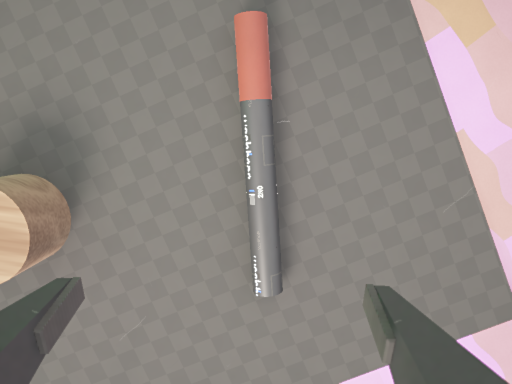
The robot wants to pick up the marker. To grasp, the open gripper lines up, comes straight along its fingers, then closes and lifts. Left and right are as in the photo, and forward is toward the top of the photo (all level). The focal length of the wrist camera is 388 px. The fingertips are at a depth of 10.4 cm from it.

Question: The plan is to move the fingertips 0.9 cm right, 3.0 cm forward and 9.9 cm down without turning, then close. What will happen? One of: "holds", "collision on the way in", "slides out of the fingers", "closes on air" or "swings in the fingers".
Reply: holds
